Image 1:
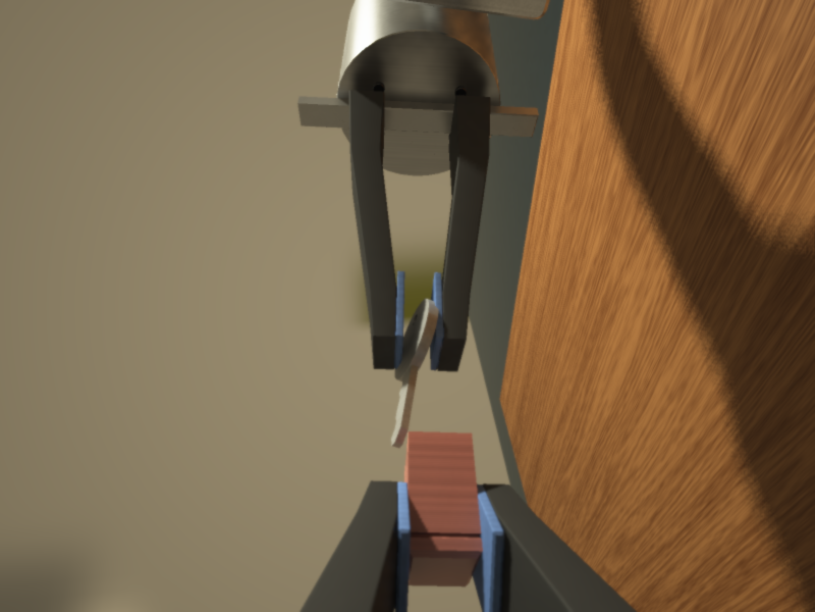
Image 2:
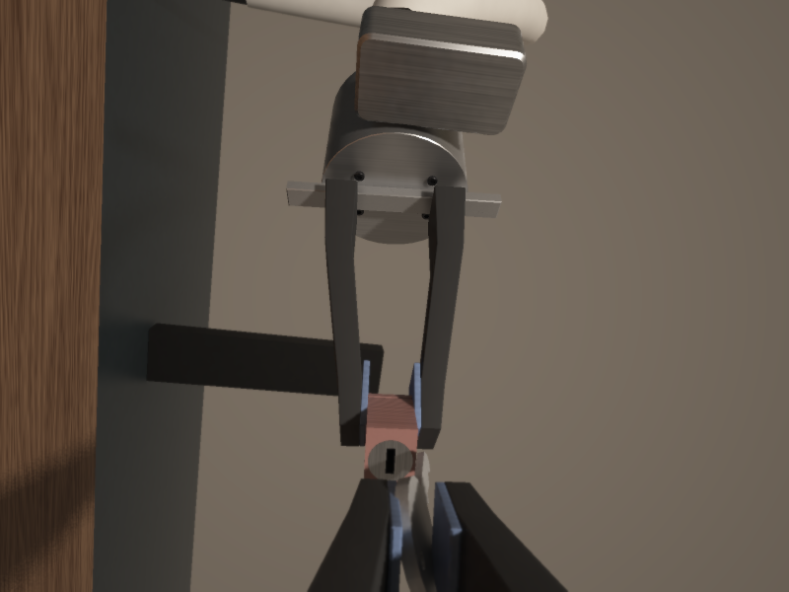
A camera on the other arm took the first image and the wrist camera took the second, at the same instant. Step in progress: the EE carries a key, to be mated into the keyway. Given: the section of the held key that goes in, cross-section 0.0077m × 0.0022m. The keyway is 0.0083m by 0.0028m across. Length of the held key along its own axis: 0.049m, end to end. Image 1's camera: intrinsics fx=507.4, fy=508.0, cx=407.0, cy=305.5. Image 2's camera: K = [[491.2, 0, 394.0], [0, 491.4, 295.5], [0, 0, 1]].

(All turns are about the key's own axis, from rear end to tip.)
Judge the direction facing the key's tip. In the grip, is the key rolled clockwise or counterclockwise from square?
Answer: clockwise
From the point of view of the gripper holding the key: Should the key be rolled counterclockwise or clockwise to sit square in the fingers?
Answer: clockwise
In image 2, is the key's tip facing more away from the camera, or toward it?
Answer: away
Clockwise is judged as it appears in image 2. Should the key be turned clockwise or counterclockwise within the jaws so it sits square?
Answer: clockwise
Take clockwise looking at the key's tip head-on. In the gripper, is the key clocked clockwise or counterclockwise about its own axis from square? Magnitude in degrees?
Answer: clockwise, 19°
